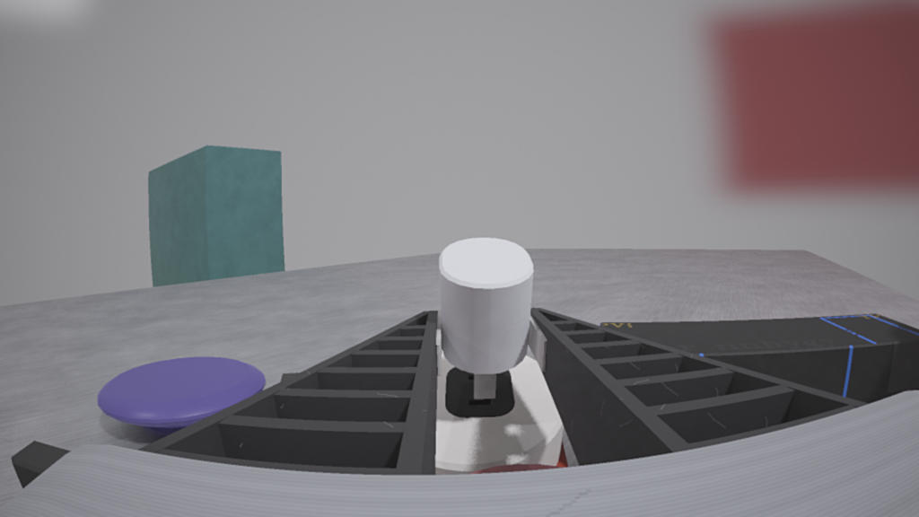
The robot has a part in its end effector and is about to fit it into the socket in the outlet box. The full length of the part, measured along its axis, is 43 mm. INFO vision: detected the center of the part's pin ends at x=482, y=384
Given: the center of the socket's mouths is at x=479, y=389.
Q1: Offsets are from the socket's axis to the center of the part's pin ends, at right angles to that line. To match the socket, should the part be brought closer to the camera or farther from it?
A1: Farther

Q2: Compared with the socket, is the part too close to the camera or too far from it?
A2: Too close

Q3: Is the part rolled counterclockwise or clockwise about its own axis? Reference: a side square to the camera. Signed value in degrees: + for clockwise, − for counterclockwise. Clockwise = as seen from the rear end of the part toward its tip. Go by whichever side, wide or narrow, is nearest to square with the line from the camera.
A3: -5

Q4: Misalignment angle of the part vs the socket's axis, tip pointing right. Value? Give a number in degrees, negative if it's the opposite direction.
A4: -2

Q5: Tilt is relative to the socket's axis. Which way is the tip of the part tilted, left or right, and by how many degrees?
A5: Left, 2 degrees

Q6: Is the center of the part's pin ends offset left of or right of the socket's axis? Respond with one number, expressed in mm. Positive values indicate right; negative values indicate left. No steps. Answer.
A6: 1.2

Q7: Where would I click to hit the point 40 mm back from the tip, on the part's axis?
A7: x=485, y=269

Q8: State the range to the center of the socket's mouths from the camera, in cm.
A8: 15.2 cm

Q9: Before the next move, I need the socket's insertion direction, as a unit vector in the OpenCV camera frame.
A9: [0.04, 0.91, 0.41]

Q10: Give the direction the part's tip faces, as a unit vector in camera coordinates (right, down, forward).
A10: [0.01, 0.90, 0.43]

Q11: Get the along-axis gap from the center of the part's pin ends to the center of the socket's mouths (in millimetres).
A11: 4.9 mm

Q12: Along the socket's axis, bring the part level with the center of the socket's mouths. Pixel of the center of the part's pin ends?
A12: x=483, y=396
